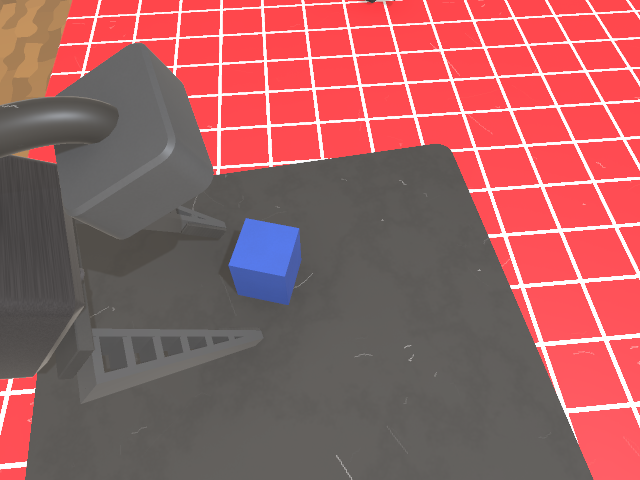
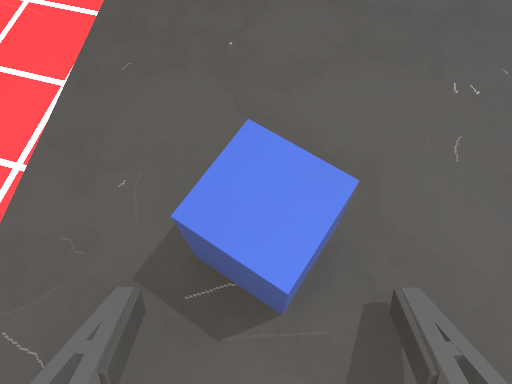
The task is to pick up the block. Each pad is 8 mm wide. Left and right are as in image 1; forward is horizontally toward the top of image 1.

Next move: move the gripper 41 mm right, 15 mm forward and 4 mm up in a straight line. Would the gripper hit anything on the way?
No
